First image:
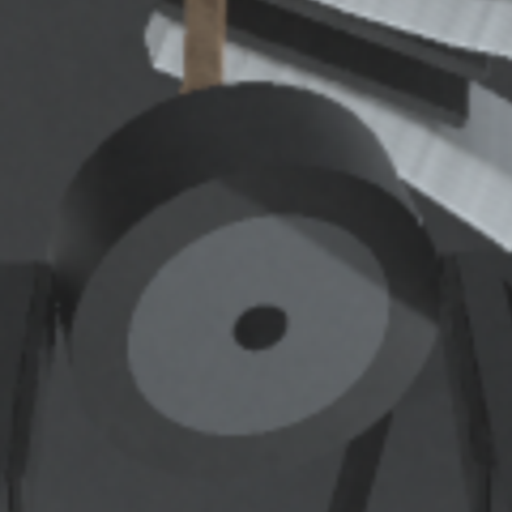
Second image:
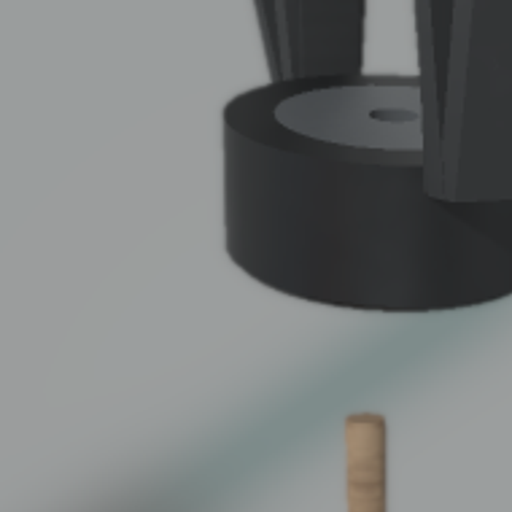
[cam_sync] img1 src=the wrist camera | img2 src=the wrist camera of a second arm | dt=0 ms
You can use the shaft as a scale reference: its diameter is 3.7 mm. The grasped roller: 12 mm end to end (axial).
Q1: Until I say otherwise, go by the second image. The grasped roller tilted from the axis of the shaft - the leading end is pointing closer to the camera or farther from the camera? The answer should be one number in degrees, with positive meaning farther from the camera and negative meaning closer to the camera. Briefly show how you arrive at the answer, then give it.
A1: If it were straight, the grasped roller would be seen about 82° from end-on
It's seen about 70° from end-on
Its back end leans 82 - 70 = 12° closer to the camera, so its leading end points farther from the camera
So: 12
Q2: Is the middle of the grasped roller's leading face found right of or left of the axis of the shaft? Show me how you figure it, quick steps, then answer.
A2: Leading end at (387, 253), shaft at (365, 418)
Gap along the axis ≈ 15.2 mm
Pushed straight on, it lands at (389, 421)
Its miss has a component of 24.2 px right
Scale that way ≈ 11.02 px/mm
Offset = 24.2 / 11.02 = 2.2 mm
So: right
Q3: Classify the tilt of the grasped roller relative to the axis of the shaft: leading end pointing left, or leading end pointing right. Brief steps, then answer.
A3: Leading end at (387, 253)
10 mm back along its center line: (392, 138)
If it were straight, that would be at (386, 133)
The difference has a component of 6.3 px right
At about 11.94 px/mm, that's 6.3 / 11.94 = 0.5 mm
Its back end leans asin(0.5 / 10) = 3° that way, so its leading end points left
So: left
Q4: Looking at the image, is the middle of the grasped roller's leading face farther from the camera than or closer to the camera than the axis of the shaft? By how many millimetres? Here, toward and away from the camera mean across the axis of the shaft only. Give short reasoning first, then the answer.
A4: The second image: leading end at (387, 253), shaft at (365, 418)
The first image: leading end at (226, 229), shaft at (201, 138)
Let g be the gap along the axis, d the offset away from the second image's camera, and s the offset to the right in the second image
s ≈ 2.2 mm
In the second image it looks 14.3 mm out along the axis: 0.97 g + 0.26 d = 14.3
In the first image it looks 2.1 mm across the axis (right is positive): -0.95 d + 0.3 s = 2.1
Solving: g = 15.1 mm, d = -1.5 mm
So: 1.5 mm closer
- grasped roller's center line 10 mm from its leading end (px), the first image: (254, 311)
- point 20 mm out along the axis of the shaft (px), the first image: (198, 285)
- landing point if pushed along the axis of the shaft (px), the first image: (226, 122)
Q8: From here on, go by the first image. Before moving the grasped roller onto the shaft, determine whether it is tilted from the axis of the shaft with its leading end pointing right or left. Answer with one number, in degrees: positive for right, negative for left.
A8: -12
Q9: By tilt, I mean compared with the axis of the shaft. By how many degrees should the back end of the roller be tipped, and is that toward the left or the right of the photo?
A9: 12°, toward the left.
